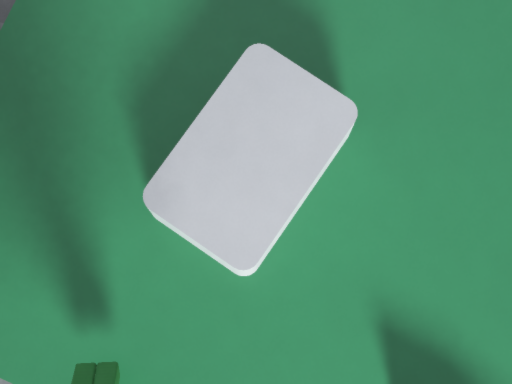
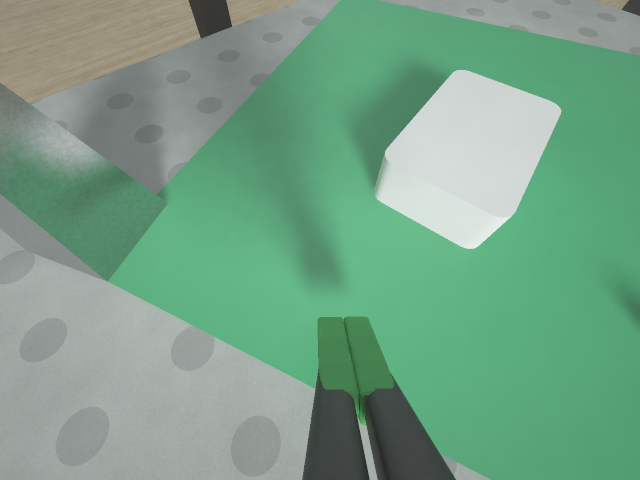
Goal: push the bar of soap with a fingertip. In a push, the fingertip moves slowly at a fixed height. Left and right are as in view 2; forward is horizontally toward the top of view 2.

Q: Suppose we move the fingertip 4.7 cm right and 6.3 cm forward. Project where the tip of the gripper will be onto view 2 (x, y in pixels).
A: (437, 189)

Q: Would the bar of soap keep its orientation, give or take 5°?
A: Yes
